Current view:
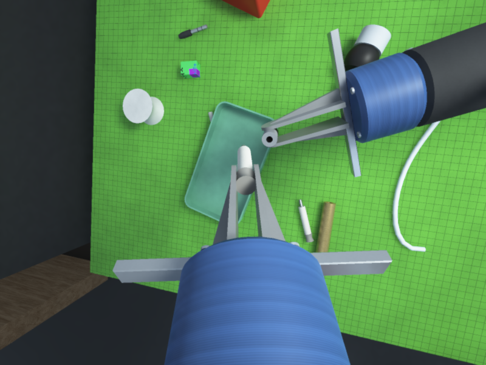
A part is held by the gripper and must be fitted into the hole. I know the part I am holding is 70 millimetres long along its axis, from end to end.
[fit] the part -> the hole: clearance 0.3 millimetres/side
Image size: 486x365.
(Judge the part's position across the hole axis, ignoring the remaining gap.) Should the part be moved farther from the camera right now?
No

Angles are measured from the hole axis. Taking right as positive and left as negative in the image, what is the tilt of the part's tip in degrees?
-10°

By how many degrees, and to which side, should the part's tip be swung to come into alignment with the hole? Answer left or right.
10 degrees, right
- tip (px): (243,147)
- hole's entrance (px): (269,139)
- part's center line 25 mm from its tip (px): (244,158)
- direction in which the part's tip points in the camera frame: [0.00, -0.45, 0.89]
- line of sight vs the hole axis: 17°

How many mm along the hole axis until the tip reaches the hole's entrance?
Hard to tell at this size: probably 0 to 16 mm. A closer look would settle it.
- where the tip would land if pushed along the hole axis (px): (244,146)
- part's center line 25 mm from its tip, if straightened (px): (238,157)
